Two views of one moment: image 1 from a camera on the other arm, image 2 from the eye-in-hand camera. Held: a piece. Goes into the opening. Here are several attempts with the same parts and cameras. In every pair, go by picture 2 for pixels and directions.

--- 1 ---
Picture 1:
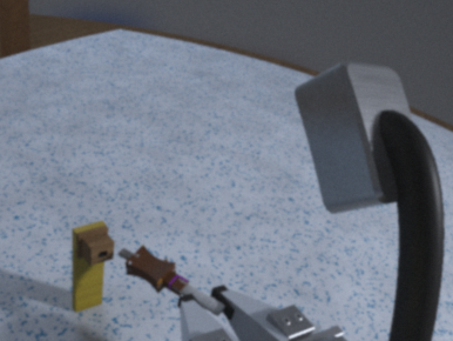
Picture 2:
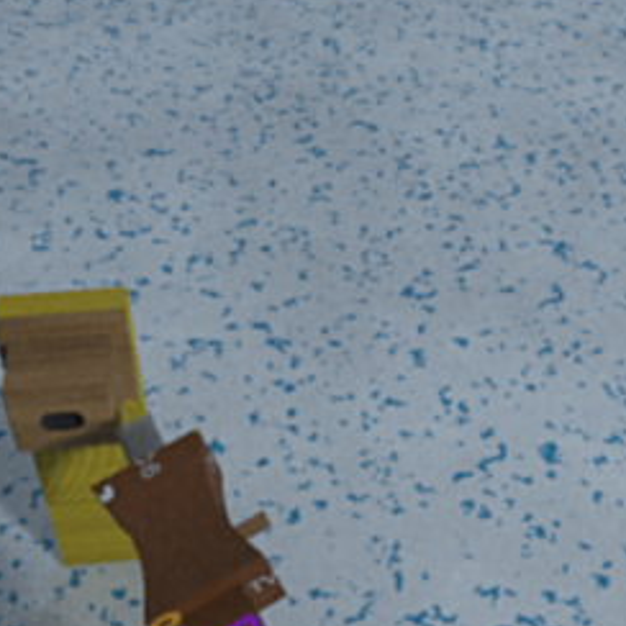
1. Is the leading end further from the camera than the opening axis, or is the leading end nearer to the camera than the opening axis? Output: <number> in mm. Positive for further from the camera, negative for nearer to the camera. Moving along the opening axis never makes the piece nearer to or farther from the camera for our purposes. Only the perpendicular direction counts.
-2.2
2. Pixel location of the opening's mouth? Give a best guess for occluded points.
[62, 421]
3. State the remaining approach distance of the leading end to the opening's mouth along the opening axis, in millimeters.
2.7 mm

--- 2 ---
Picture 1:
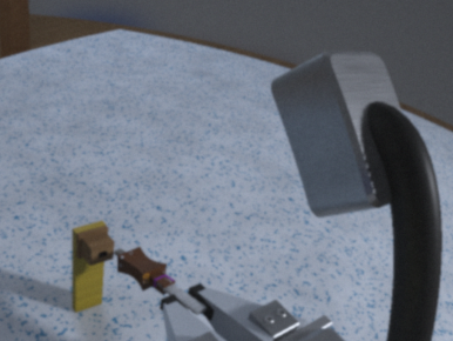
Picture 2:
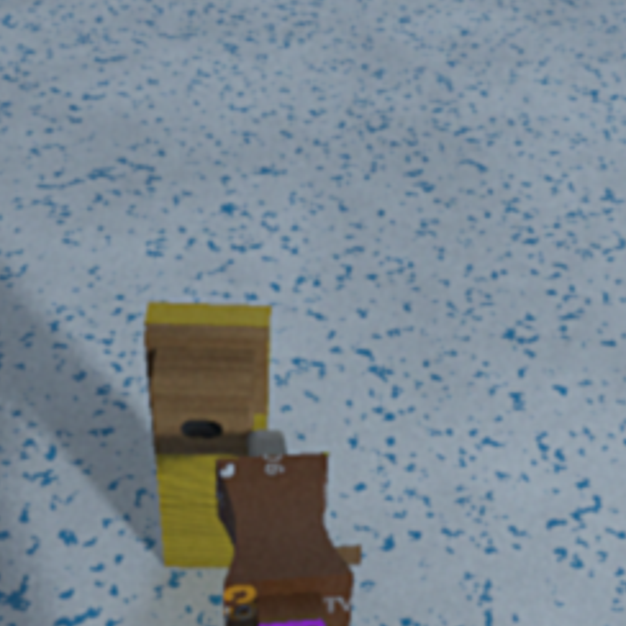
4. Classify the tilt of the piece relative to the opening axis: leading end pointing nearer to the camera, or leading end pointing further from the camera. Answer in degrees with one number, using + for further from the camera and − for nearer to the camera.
7
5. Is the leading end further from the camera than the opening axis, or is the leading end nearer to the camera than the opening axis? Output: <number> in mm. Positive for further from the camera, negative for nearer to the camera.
0.3
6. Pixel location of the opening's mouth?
[201, 429]
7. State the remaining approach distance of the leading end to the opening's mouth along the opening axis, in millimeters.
0.5 mm

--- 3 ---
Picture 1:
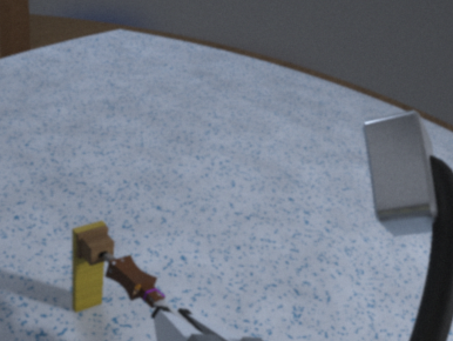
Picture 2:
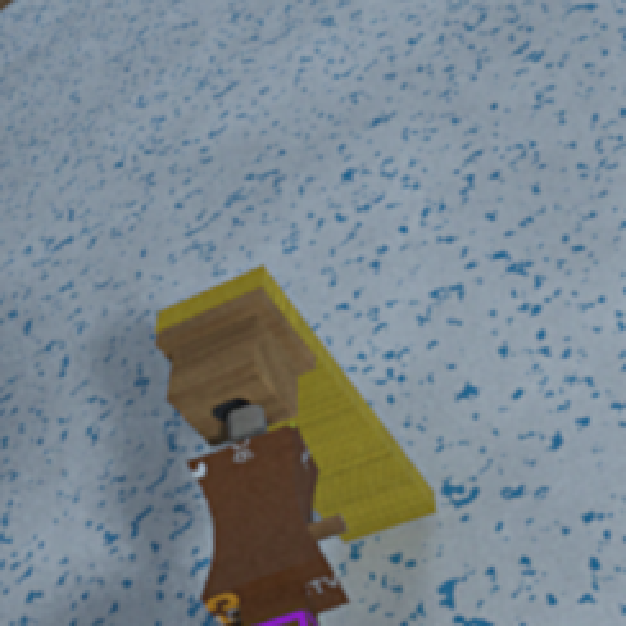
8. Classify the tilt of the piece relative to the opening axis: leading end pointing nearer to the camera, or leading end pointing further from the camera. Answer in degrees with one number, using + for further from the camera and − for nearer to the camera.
3
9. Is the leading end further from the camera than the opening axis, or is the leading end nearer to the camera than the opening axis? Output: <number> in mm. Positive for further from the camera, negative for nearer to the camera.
-0.3
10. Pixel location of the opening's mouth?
[231, 410]
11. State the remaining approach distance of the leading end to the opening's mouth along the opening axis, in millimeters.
1.0 mm

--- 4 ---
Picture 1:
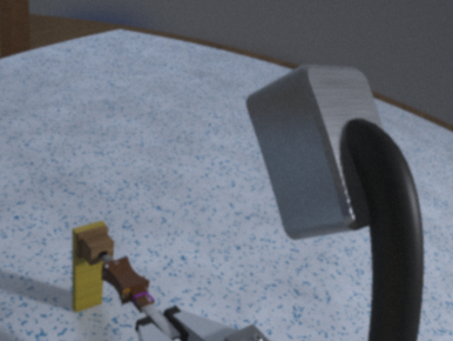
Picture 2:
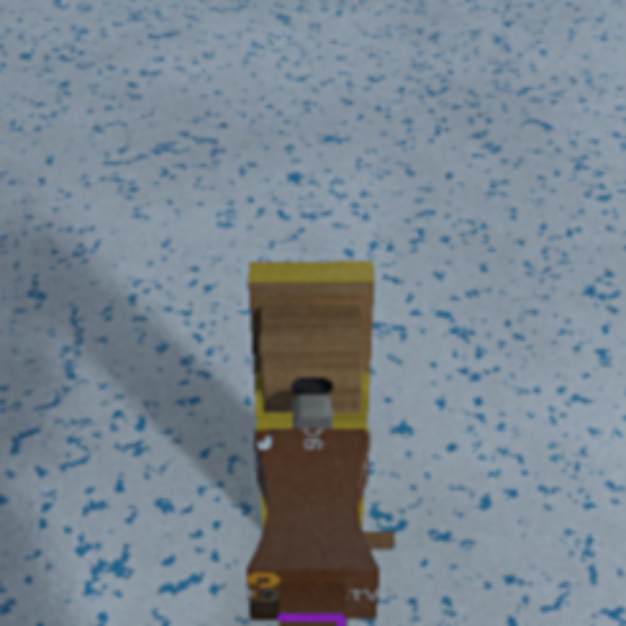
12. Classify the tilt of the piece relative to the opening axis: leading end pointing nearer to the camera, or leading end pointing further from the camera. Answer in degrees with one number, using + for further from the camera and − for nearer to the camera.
0
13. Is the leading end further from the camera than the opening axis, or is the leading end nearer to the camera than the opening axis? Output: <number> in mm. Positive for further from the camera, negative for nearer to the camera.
0.0
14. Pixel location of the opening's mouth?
[312, 386]
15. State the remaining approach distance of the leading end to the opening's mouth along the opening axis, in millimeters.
3.1 mm
